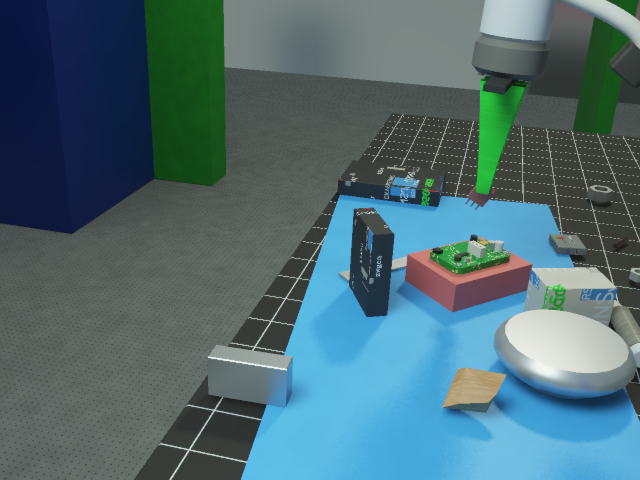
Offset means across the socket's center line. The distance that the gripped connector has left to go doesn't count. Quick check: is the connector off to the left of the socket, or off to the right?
It's off to the left.
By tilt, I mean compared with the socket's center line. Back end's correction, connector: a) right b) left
b
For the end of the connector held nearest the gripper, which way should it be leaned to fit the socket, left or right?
left
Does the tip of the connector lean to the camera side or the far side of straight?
It leans to the far side, by 25.8°.
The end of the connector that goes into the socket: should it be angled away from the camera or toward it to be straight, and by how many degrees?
Toward the camera, 25.8°
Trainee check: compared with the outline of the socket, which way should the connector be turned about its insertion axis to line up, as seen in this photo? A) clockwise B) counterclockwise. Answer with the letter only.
A
